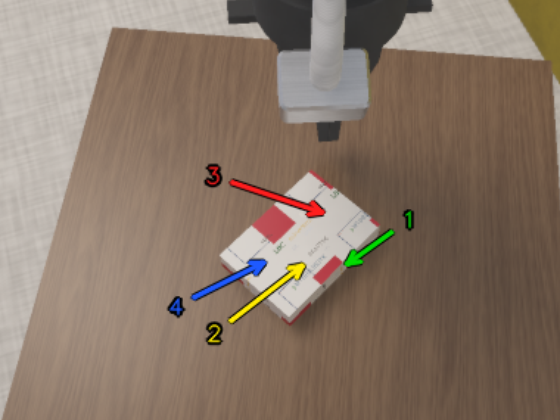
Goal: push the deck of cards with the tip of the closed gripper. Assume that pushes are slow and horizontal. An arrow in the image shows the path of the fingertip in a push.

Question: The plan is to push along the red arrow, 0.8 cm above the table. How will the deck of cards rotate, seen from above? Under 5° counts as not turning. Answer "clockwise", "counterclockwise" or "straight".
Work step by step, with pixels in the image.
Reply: The push goes from (232, 182) to (321, 212).
In the image, it goes mostly right.
The center of mass is at (301, 245).
The push's line passes above the center of mass.
Pushing right, above the center of mass, turns it clockwise.
Answer: clockwise
